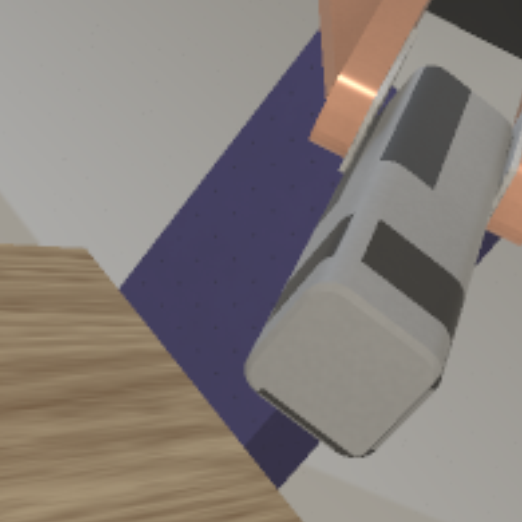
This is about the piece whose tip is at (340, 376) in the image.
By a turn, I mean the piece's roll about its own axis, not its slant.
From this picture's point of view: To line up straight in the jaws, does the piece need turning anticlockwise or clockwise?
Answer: Anticlockwise

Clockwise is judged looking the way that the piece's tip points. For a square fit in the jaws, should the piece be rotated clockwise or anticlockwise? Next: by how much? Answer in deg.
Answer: 12° clockwise

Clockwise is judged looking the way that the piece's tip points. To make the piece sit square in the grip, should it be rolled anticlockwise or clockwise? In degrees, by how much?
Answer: 12° clockwise

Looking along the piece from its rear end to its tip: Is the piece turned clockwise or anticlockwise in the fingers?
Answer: Anticlockwise
